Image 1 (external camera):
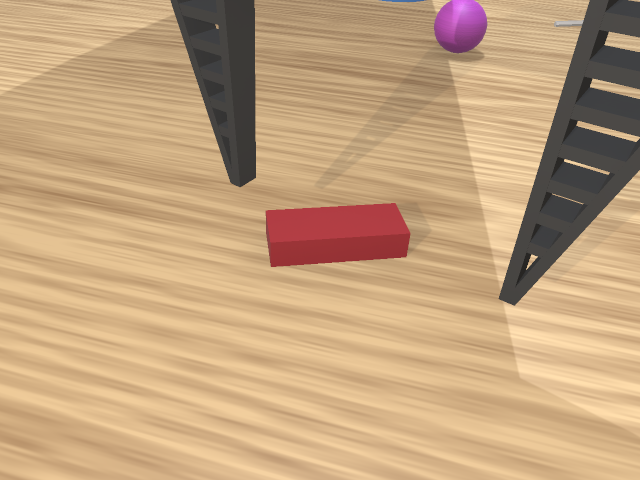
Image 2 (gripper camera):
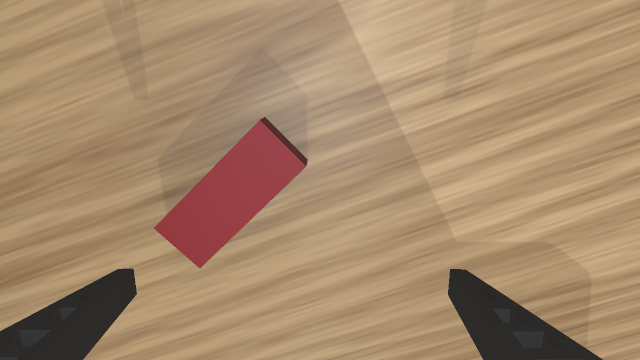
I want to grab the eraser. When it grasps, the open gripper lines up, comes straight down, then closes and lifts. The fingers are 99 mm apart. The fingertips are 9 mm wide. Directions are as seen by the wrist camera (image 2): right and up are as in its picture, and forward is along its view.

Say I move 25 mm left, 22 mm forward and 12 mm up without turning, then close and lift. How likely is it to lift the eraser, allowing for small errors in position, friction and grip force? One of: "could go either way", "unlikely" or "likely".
could go either way

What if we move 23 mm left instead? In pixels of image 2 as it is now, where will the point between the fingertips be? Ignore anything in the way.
[219, 281]
